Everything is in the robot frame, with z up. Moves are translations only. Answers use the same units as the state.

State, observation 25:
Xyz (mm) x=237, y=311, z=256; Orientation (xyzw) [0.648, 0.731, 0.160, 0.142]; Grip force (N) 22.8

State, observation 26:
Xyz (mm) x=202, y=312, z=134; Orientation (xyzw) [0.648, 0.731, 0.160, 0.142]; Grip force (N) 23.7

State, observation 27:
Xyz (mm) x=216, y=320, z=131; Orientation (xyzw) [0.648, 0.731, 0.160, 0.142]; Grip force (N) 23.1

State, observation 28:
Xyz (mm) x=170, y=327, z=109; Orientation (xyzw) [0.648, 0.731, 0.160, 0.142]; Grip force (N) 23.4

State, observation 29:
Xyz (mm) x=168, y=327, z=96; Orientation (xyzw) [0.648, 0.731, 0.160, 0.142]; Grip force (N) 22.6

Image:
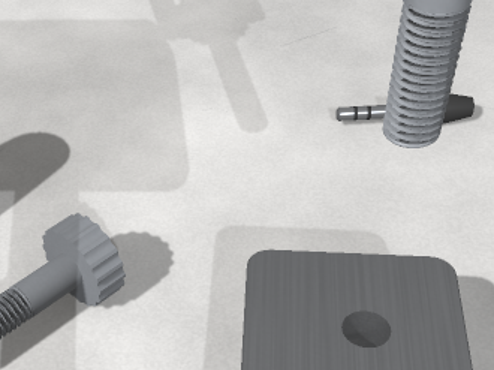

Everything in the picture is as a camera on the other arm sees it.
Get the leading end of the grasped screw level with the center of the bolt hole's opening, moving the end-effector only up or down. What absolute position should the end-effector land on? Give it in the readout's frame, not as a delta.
x=168, y=327, z=55
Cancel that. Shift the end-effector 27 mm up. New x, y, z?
x=168, y=327, z=123
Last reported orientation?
[0.648, 0.731, 0.160, 0.142]
